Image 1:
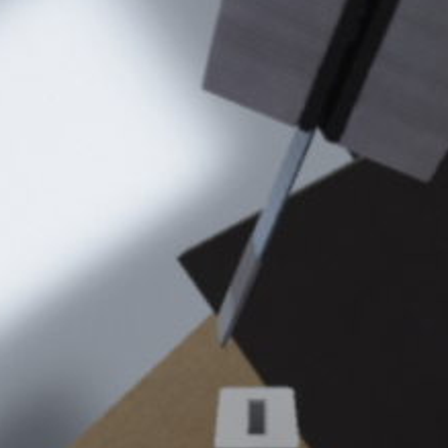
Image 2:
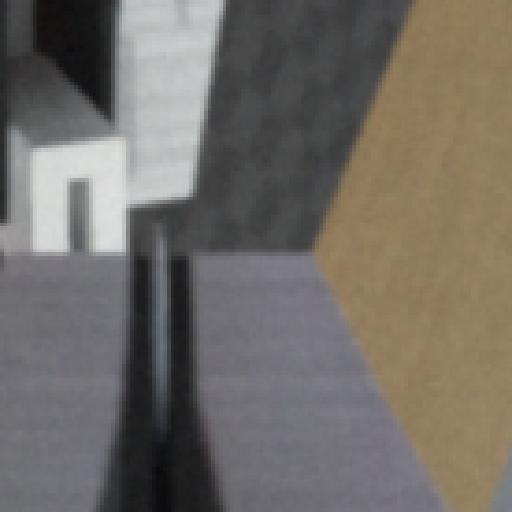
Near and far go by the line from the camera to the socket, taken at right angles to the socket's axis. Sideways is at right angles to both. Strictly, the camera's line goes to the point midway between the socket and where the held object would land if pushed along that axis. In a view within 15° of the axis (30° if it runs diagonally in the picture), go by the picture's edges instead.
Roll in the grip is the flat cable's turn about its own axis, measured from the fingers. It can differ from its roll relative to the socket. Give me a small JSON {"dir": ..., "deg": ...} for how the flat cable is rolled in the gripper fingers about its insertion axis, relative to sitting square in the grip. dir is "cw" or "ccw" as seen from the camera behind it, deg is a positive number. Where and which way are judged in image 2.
{"dir": "ccw", "deg": 6}

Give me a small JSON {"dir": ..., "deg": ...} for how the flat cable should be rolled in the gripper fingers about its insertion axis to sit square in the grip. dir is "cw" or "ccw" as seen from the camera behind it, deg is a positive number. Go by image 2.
{"dir": "cw", "deg": 6}

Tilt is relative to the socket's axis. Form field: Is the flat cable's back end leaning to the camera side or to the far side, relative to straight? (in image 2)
The back end leans 16° to the camera side.

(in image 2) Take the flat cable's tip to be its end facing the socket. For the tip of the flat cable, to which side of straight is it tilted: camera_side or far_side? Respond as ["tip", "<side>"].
["tip", "far_side"]

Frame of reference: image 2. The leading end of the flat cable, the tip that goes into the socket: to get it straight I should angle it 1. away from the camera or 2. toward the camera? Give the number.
2

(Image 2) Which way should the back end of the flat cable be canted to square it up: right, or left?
It should be canted right.

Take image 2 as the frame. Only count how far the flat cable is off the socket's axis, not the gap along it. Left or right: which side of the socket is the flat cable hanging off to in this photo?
right

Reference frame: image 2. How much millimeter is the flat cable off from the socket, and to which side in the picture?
3.3 mm to the right

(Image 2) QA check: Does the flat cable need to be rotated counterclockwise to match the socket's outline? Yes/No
No
